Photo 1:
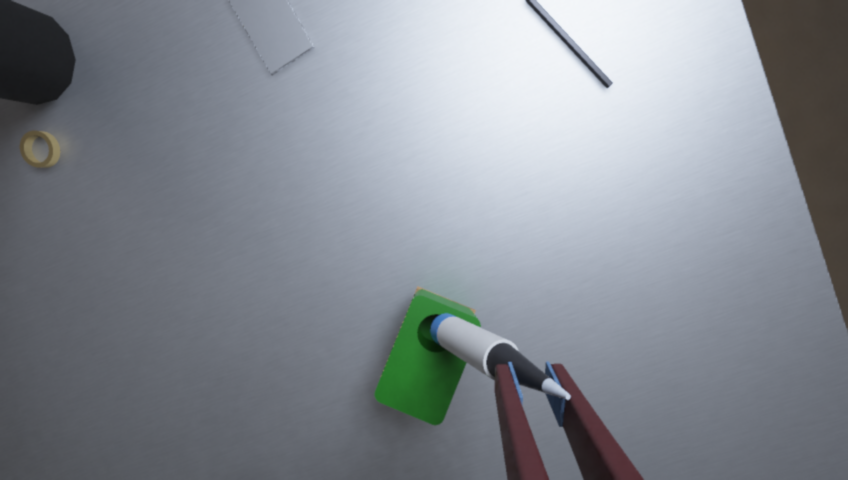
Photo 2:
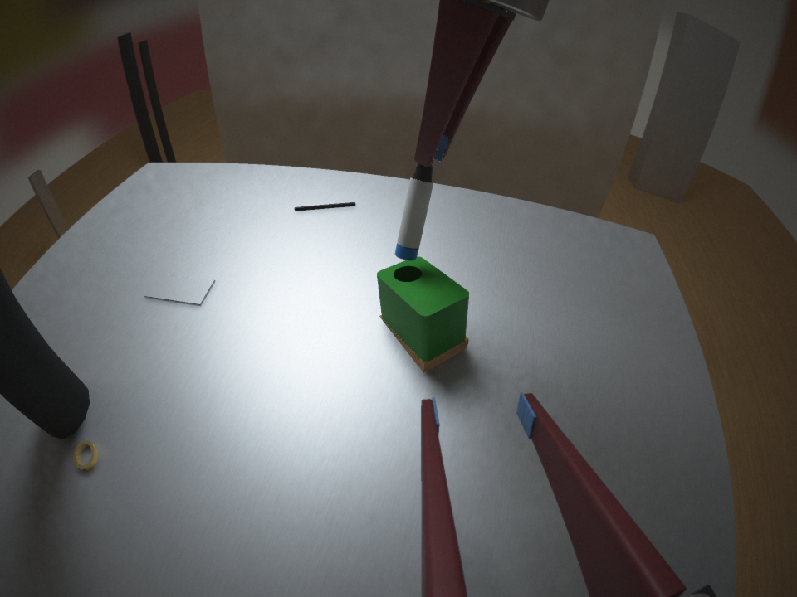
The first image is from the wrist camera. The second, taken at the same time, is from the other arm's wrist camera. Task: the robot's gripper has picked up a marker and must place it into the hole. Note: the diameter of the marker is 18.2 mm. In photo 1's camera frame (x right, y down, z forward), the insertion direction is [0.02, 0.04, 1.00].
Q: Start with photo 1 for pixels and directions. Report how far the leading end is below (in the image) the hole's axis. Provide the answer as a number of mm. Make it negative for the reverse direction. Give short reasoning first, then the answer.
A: Leading end at [444, 328], hole at [436, 333]
Gap along the axis ≈ 11.8 mm
Pushed straight in, it lands at [444, 325]
Its miss has a component of 7.8 px toward the top of the picture
Scale that way ≈ 1.66 px/mm
Offset = 7.8 / 1.66 = 4.7 mm
Answer: -4.7
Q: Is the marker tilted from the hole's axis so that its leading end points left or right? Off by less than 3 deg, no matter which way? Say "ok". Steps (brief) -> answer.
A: Leading end at [444, 328]
50 mm back along its center line: [487, 352]
If it were straight, that would be at [447, 348]
The difference has a component of 39.8 px right
At about 2.16 px/mm, that's 39.8 / 2.16 = 18.4 mm
Its back end leans asin(18.4 / 50) = 22° that way, so its leading end points left
Answer: left
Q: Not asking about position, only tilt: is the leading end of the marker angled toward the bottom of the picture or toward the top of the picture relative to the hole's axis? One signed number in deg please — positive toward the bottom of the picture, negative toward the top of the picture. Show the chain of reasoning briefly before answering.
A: Leading end at [444, 328]
50 mm back along its center line: [487, 352]
If it were straight, that would be at [447, 348]
The difference has a component of 5.7 px toward the bottom of the picture
At about 2.18 px/mm, that's 5.7 / 2.18 = 2.6 mm
Its back end leans asin(2.6 / 50) = 3° that way, so its leading end points toward the top of the picture
Answer: -3
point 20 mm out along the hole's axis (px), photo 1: [436, 339]
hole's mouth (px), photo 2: [407, 273]
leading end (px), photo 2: [405, 257]
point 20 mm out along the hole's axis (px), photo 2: [406, 252]
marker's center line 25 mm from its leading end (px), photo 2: [411, 227]
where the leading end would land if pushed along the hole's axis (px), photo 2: [406, 269]
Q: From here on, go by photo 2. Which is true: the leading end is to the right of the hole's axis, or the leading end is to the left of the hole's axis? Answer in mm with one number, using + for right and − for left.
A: -1.0
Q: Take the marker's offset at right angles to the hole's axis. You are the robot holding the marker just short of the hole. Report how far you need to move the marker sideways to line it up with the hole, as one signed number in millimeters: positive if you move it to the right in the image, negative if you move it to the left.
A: +1.0 mm
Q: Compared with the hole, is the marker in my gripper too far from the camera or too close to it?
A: It's too far from the camera.
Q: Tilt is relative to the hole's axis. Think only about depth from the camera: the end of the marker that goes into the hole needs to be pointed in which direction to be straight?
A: Away from the camera
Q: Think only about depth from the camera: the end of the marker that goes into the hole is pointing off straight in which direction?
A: Toward the camera
